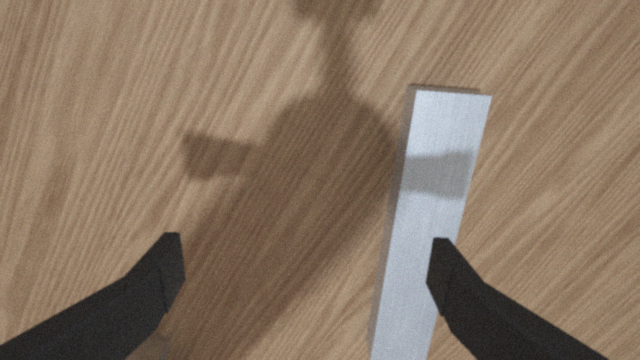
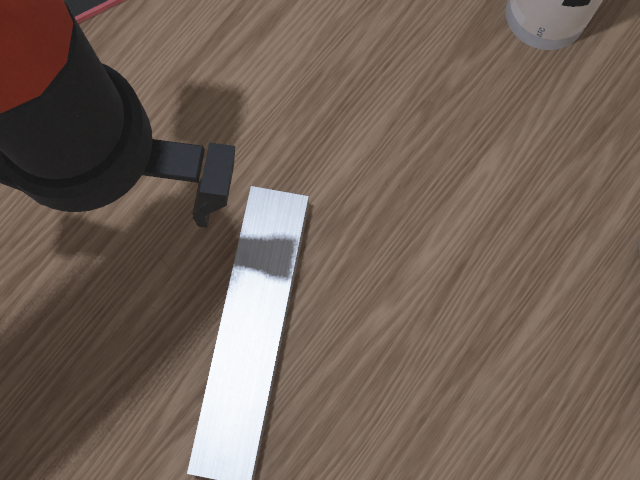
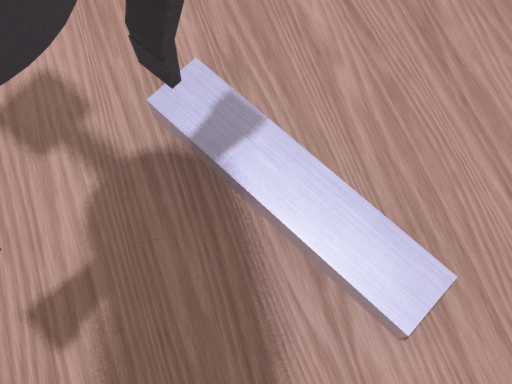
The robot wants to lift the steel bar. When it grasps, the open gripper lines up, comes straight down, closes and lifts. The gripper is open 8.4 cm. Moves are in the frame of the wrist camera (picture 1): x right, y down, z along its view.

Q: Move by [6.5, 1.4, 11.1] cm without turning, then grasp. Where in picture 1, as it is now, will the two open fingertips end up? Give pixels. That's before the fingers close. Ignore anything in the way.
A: [348, 242] and [477, 244]

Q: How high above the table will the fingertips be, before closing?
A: 1.1 cm

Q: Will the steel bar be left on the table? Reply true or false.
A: false

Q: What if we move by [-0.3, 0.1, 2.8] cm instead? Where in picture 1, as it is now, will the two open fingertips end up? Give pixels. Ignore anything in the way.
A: [202, 244] and [402, 247]

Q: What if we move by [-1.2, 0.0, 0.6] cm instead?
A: [154, 252] and [390, 256]

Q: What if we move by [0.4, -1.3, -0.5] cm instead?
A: [190, 218] and [446, 223]
